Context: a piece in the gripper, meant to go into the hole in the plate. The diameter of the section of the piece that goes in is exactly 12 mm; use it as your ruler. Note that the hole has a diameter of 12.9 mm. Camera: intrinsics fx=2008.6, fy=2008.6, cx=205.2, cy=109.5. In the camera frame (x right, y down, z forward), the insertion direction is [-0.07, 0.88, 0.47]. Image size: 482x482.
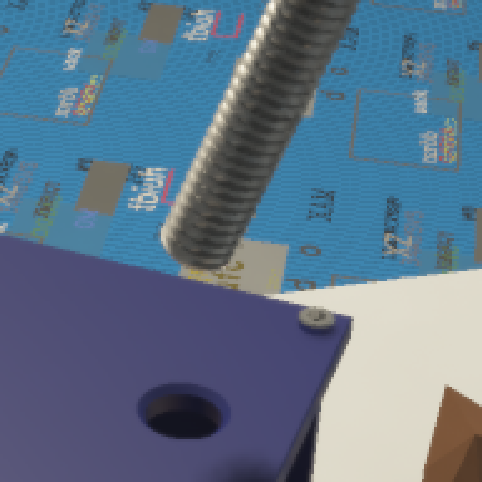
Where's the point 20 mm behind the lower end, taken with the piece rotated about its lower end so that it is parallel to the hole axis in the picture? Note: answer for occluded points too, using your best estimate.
(203, 134)

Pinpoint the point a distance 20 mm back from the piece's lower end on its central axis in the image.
(241, 151)

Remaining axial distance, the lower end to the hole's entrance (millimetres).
32 mm

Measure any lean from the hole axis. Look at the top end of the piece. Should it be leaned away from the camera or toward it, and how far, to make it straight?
Away from the camera, 7.4 degrees

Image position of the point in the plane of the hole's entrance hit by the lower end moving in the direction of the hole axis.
(181, 416)

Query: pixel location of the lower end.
(194, 247)

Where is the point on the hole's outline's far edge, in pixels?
(185, 387)

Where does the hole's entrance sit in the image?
(184, 410)

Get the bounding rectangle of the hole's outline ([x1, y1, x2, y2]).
[144, 387, 223, 434]

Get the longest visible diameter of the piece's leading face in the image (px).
74

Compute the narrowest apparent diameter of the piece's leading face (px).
45

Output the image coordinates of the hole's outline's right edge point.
(223, 413)

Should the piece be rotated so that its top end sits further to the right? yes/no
no

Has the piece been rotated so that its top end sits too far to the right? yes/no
yes
